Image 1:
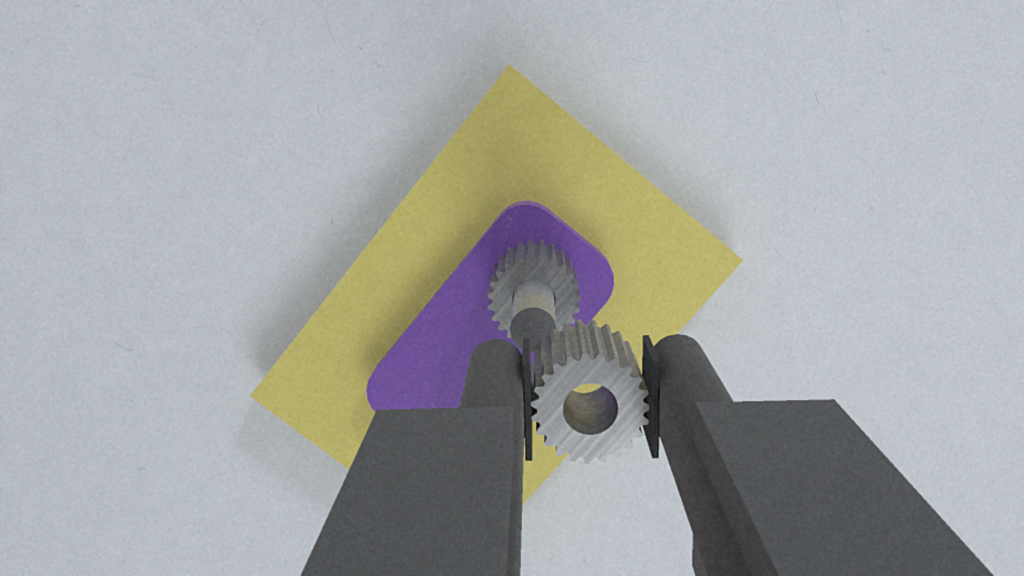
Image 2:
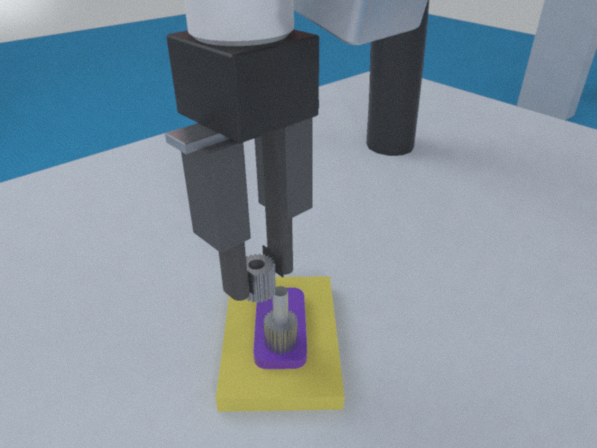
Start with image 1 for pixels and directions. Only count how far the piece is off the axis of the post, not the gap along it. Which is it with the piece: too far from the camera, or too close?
Too far from the camera, 10.6 mm.

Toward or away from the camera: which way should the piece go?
Toward the camera

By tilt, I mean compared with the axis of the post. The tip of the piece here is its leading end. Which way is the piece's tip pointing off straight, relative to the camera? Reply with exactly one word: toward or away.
toward

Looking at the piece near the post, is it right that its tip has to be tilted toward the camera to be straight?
No

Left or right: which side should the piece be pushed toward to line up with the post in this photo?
left

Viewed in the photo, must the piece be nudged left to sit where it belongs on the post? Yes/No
Yes

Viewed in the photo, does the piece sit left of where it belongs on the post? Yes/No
No
